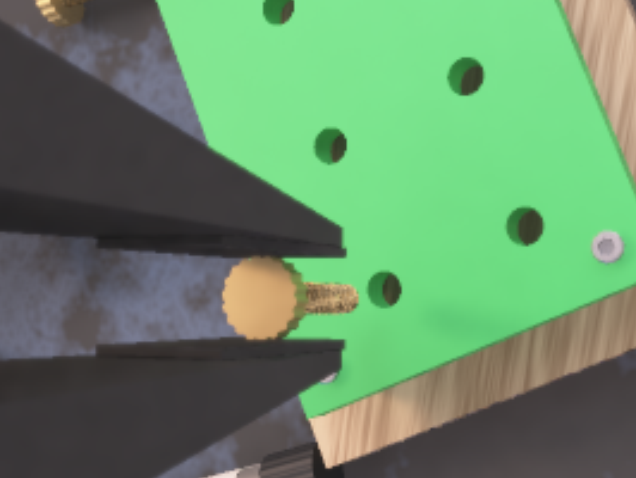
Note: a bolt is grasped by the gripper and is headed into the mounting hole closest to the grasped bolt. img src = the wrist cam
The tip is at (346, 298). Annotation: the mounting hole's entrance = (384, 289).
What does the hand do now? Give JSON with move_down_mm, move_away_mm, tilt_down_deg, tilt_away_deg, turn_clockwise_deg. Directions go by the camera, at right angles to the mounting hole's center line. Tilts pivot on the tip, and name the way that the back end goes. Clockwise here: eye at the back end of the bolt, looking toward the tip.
{"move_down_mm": -1.3, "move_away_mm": -2.4, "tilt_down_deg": 0, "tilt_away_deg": 0, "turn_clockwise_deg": 0}

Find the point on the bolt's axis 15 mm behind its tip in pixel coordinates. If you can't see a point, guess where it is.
(289, 298)

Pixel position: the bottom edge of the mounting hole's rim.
(383, 308)

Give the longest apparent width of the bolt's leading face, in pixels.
30

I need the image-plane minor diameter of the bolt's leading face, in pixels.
27

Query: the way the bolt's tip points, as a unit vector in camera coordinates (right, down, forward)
[0.34, -0.01, 0.94]

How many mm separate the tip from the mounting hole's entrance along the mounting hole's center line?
7 mm

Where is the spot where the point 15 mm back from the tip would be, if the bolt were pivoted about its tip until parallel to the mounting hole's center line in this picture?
(289, 298)

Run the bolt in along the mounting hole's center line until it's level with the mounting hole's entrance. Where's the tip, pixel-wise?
(367, 298)

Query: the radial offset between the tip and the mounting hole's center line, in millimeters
3
